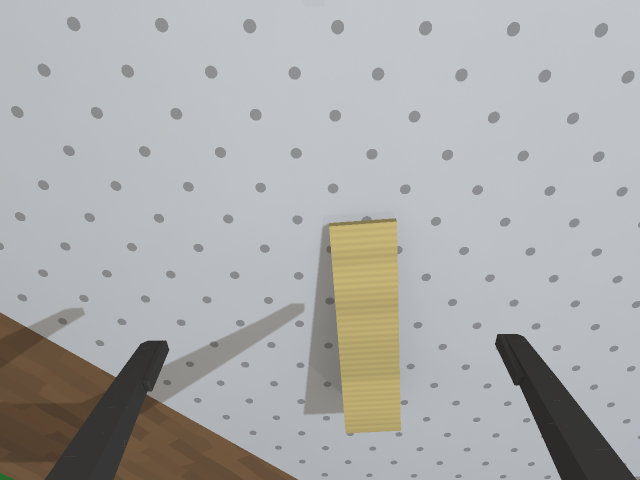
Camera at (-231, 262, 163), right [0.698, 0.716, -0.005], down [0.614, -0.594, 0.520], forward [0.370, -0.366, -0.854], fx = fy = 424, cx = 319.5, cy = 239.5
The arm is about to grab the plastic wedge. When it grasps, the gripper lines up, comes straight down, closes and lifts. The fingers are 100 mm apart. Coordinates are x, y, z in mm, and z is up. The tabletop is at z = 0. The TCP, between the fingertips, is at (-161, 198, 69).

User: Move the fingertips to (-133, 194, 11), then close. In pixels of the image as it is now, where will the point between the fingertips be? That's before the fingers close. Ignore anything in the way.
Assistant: (364, 285)

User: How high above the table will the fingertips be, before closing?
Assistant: 11 mm

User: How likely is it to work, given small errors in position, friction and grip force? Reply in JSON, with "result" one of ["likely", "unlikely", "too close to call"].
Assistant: {"result": "unlikely"}
